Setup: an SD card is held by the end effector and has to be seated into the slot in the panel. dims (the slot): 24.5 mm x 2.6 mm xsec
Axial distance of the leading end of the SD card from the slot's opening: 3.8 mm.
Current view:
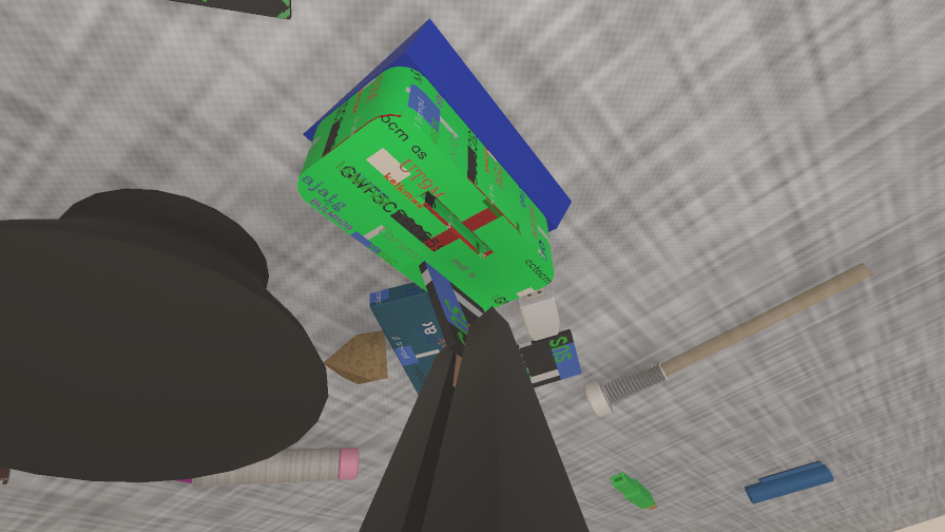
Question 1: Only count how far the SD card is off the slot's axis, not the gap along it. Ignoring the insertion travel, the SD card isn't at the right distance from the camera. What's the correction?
Bring it closer to the camera.
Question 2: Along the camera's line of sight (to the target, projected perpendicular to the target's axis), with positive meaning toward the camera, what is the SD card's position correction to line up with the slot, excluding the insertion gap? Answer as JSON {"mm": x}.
{"mm": 19.1}
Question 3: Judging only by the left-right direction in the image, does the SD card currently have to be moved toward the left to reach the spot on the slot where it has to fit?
No
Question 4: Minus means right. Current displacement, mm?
0.8 mm
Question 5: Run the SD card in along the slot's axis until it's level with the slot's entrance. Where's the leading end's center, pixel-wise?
(452, 276)
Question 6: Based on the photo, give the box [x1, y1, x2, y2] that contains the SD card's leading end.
[418, 259, 482, 312]
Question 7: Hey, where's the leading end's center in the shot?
(452, 287)
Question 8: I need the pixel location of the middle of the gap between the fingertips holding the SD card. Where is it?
(472, 336)
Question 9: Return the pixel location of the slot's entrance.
(457, 226)
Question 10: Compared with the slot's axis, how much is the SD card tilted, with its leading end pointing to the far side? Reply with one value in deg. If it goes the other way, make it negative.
+18
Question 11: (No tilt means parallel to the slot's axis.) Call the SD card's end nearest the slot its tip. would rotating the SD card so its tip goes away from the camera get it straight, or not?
no
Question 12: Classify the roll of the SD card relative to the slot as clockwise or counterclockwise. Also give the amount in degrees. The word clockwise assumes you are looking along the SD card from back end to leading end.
1° counterclockwise
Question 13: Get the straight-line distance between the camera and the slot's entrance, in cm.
11.4 cm
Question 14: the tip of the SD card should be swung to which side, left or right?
right
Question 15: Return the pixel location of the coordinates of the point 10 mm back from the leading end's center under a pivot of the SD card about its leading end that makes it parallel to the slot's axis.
(451, 319)
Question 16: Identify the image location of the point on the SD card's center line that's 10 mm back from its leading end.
(461, 309)
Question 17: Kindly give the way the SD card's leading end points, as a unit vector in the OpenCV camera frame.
[-0.27, -0.51, 0.81]
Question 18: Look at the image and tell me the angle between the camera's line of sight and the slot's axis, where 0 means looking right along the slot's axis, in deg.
45
